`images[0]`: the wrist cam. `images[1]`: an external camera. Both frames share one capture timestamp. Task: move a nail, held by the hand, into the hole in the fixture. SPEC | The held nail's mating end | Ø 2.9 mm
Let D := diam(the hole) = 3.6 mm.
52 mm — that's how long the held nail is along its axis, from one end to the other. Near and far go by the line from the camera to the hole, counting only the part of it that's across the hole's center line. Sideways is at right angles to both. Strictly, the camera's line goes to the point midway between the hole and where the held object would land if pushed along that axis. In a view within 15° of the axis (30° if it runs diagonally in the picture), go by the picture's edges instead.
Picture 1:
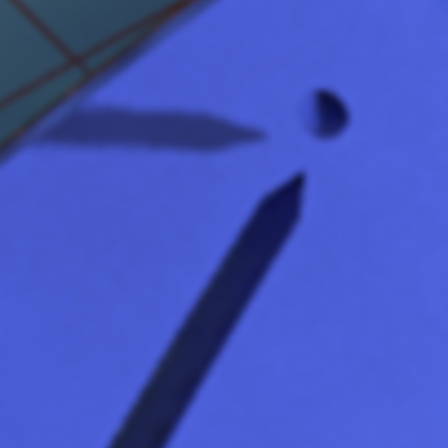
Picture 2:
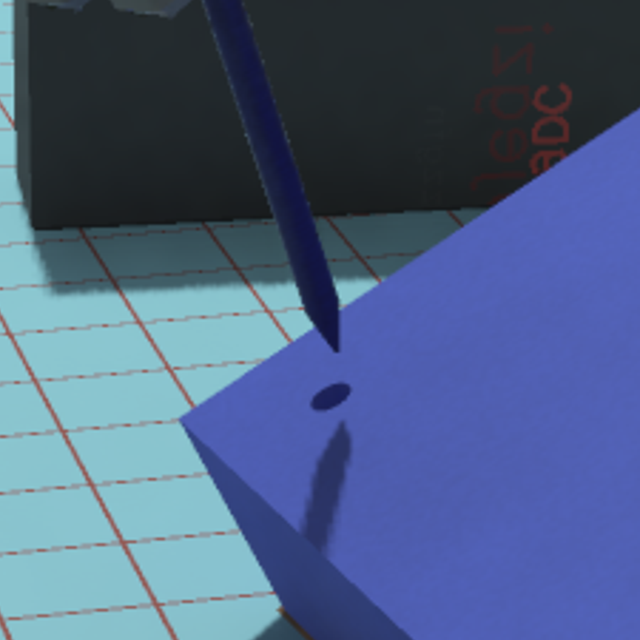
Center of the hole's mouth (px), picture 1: (323, 114)
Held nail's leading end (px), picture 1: (303, 172)
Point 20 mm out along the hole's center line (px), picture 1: (208, 250)
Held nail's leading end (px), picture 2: (337, 351)
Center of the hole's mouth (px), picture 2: (330, 397)
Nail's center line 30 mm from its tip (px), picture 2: (234, 36)
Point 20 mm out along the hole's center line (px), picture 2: (228, 201)
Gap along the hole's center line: 4.0 mm
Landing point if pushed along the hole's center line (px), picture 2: (356, 390)
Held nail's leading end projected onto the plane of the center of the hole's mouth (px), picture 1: (324, 147)

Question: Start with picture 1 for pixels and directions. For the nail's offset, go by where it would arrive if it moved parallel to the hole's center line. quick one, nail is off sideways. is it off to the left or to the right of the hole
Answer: to the right

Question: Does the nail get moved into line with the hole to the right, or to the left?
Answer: left

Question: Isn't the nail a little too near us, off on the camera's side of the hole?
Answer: No

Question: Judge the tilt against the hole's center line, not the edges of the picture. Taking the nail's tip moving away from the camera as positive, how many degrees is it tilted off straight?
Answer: -8°

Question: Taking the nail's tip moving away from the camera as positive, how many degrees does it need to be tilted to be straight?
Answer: 8°

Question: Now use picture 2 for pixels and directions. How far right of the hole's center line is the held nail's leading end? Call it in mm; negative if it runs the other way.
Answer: 2.1

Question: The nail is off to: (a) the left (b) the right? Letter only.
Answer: b
